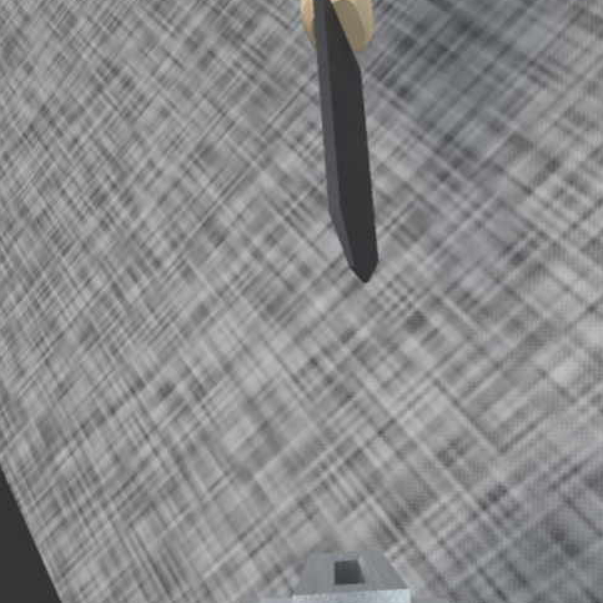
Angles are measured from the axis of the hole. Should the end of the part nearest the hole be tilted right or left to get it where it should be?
left
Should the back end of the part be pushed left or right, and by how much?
Right, 2.0°
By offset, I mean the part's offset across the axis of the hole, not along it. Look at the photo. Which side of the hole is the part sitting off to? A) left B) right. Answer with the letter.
B
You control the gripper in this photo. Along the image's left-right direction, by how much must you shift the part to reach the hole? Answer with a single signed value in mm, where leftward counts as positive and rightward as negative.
+4.6 mm
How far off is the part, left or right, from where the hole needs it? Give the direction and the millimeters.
4.6 mm right
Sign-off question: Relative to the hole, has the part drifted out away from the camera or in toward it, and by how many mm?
Out away from the camera, 9.9 mm
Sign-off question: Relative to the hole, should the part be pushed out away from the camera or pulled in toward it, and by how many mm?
In toward the camera, 9.9 mm
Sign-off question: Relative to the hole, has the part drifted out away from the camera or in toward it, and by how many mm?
Out away from the camera, 9.9 mm
